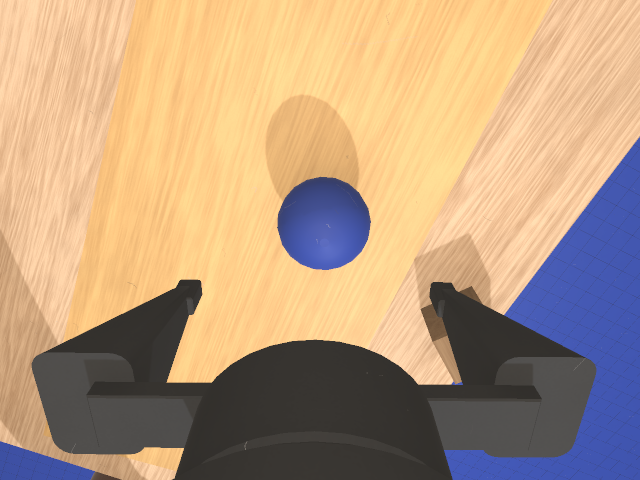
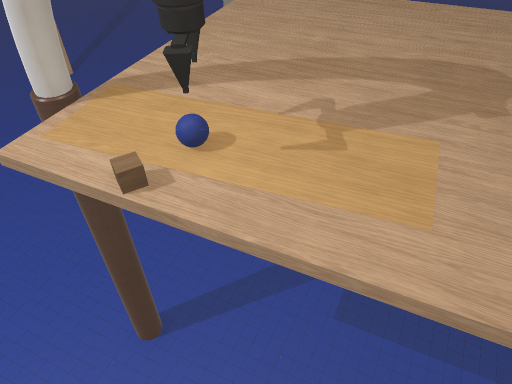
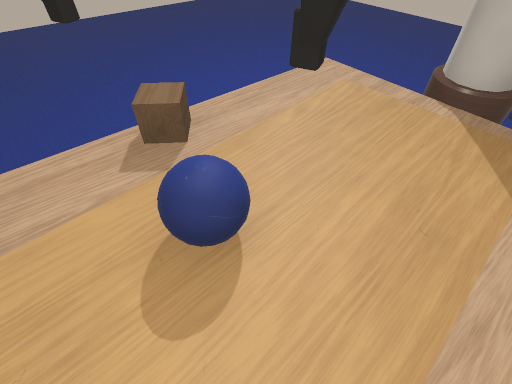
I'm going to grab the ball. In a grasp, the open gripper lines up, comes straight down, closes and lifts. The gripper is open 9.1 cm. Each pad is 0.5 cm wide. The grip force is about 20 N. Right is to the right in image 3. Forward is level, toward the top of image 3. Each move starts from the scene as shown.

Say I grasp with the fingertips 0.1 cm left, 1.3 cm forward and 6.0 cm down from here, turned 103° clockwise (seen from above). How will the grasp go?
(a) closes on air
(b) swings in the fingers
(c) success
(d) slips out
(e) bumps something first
a

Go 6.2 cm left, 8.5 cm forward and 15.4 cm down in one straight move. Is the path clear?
No

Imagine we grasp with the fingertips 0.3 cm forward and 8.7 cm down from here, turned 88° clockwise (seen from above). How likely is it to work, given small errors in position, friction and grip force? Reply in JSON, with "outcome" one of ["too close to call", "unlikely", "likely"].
{"outcome": "likely"}

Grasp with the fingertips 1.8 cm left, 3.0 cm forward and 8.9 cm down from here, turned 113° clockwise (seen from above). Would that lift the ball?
No.

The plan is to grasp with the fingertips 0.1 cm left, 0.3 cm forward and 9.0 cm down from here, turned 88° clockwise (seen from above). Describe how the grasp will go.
It's held firmly, and lifts cleanly.

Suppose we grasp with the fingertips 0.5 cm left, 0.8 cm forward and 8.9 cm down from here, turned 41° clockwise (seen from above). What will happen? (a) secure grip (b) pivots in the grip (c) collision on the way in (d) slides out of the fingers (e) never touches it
a

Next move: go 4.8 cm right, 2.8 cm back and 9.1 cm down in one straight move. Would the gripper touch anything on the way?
Yes.

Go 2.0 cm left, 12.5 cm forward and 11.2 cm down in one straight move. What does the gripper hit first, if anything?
The wooden cube

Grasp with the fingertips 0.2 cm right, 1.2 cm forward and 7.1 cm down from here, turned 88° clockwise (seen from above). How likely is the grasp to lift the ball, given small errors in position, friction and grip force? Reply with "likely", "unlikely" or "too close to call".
unlikely

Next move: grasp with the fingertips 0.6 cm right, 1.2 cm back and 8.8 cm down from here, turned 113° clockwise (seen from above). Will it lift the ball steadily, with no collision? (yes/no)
no

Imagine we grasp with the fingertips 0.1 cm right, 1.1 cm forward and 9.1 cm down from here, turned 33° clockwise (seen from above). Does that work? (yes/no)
yes

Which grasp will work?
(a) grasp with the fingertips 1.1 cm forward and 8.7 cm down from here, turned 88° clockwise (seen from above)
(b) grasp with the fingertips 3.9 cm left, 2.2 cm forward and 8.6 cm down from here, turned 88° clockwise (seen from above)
(a)

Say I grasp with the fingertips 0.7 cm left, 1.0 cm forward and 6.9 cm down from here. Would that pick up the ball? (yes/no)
no

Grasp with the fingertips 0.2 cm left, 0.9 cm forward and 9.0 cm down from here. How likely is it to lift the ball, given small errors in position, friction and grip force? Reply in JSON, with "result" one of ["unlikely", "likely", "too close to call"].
{"result": "likely"}
